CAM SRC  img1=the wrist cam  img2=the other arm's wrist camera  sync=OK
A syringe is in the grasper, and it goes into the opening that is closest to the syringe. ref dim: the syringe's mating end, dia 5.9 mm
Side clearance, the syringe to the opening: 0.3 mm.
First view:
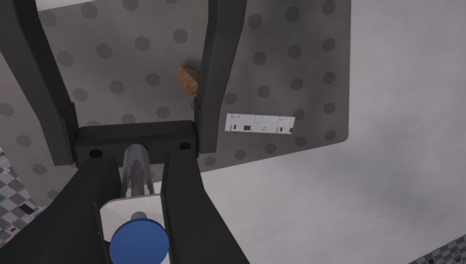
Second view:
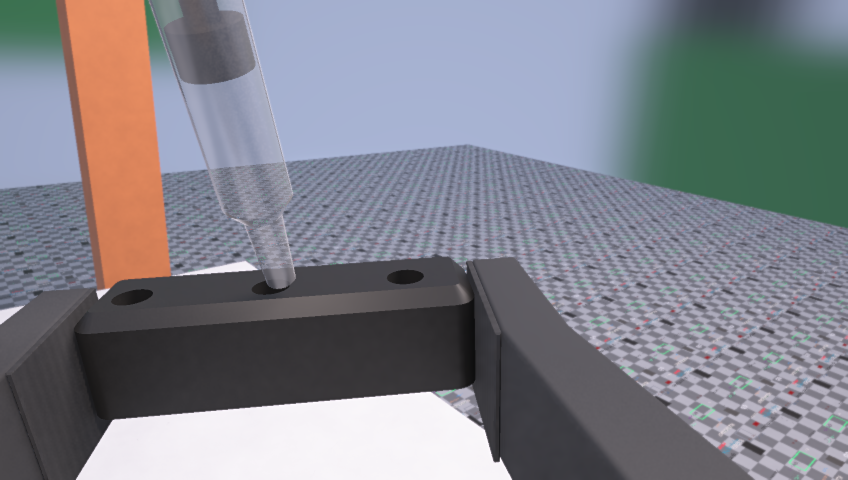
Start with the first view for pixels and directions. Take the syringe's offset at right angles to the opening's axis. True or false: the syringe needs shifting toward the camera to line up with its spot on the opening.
False
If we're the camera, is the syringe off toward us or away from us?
toward us
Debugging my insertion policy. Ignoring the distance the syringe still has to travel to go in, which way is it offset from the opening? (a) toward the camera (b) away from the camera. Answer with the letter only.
a
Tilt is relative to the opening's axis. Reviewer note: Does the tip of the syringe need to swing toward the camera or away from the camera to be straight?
The tip needs to swing 18° toward the camera.
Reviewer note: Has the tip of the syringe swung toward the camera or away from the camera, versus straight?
The tip has swung 18° away from the camera.
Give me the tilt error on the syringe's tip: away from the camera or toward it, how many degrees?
Away from the camera, 18°
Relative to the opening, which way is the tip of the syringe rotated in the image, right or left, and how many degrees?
Left, 2 degrees
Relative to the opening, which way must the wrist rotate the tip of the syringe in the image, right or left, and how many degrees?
Right, 2 degrees
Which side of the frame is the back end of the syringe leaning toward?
Right
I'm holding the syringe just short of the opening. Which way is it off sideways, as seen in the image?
Left.
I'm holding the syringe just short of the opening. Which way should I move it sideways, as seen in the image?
Right.
